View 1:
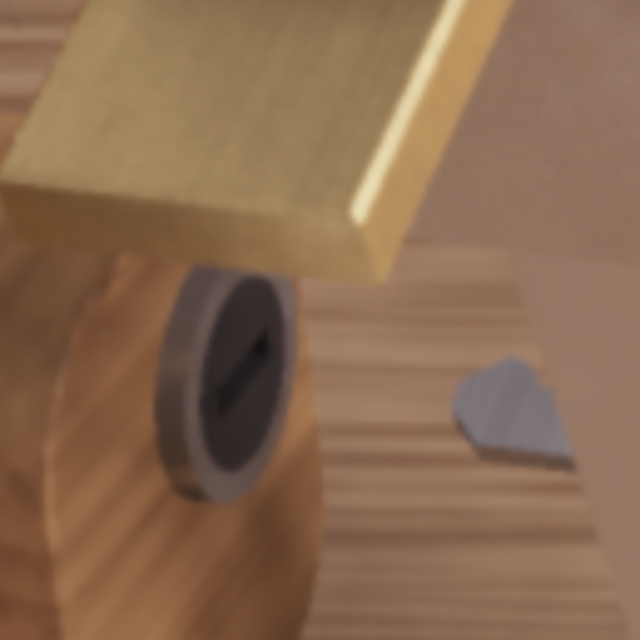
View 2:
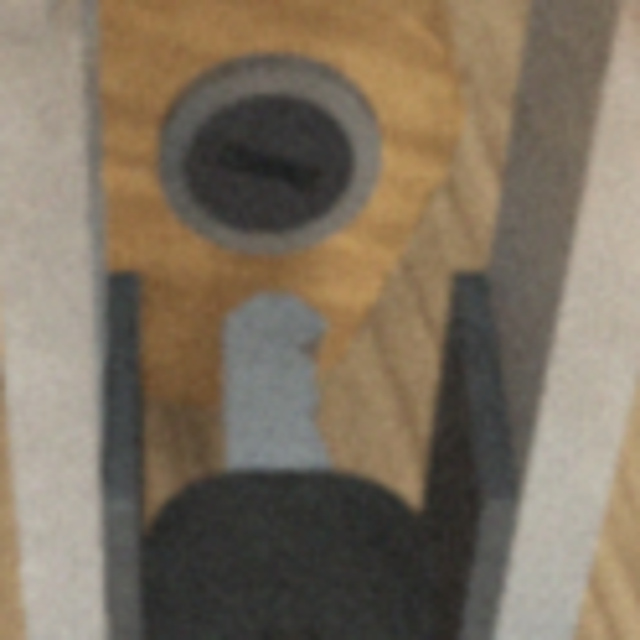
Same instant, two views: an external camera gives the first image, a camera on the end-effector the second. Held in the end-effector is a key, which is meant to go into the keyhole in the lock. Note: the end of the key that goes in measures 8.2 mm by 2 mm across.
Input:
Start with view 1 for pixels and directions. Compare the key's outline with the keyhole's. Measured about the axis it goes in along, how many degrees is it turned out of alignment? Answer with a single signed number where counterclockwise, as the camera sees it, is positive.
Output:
+19 degrees
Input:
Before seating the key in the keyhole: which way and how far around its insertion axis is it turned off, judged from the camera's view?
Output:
counterclockwise 19°
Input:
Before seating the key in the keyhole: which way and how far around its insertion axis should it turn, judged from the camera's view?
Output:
clockwise 19°
